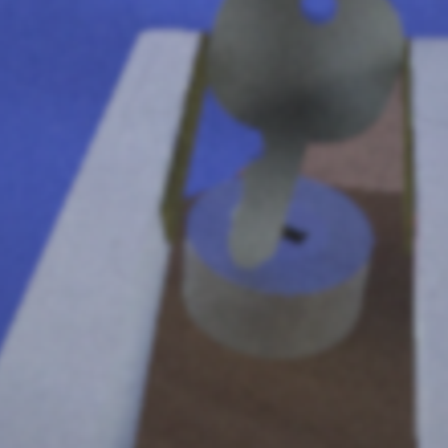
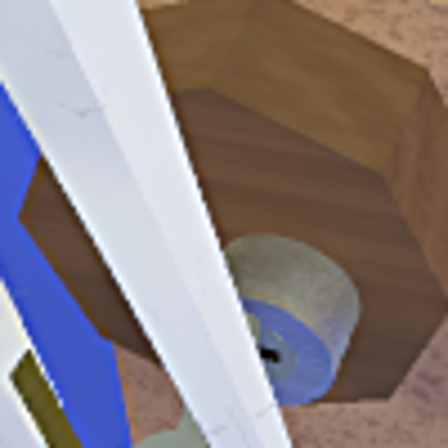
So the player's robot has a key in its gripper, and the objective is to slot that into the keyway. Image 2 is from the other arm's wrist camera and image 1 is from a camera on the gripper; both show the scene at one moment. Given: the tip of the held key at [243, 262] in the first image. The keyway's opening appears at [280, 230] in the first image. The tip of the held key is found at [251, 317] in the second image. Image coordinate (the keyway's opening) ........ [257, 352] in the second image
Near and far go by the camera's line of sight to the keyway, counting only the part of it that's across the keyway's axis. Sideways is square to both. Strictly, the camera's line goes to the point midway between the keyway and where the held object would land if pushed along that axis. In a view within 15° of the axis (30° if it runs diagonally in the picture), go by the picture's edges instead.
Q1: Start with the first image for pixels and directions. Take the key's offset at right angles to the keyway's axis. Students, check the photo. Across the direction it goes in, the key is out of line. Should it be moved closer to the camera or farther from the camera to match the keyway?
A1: Farther
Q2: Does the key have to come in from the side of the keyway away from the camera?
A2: No
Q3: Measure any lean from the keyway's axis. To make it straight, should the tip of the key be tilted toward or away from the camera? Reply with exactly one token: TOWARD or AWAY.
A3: AWAY
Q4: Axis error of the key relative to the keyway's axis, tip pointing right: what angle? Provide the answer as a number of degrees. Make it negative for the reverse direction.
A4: -8
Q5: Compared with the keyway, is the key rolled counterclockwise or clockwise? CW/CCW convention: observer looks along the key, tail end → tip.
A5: Counterclockwise
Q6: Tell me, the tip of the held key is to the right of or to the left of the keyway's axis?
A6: Left
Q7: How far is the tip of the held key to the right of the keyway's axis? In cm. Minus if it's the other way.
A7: -0.4
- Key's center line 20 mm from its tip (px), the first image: [282, 128]
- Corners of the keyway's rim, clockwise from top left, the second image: [234, 341], [279, 351], [280, 363], [235, 353]
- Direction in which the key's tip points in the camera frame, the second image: [0.32, -0.77, 0.55]
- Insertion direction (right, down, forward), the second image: [0.26, -0.63, 0.73]
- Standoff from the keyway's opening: 0.2 cm
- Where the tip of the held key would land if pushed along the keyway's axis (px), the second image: [255, 309]
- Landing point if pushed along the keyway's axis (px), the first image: [242, 271]
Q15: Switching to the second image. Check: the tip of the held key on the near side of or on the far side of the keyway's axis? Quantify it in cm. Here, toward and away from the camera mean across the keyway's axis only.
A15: 0.9 cm to the near side
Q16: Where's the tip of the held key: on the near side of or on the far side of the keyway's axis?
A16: Near side
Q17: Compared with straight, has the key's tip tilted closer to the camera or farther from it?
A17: Closer to the camera.
